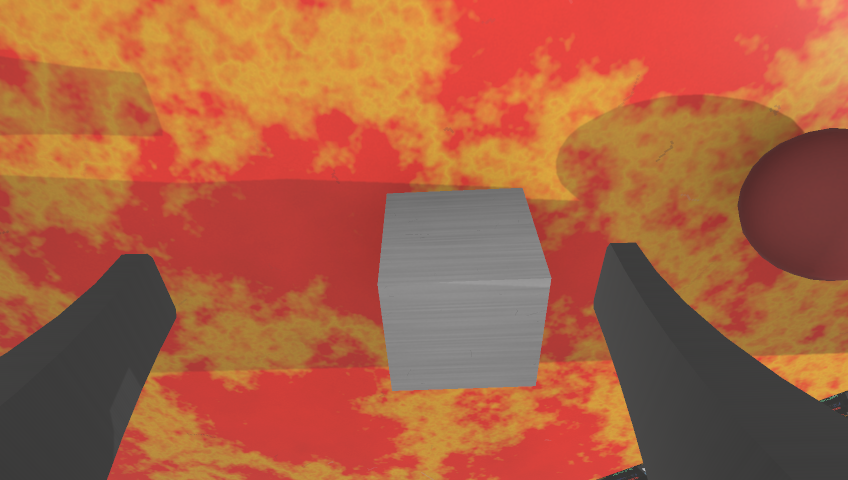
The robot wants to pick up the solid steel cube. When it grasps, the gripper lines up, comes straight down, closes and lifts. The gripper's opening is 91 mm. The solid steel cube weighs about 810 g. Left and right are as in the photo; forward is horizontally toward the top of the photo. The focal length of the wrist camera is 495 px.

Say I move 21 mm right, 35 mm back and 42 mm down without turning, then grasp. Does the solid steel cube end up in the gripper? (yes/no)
yes

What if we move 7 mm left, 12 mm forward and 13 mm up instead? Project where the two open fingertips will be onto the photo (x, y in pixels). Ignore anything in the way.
(72, 283) and (600, 271)

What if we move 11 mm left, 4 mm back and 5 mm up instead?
(104, 314) and (547, 304)

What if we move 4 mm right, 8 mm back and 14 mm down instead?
(215, 271) and (592, 262)
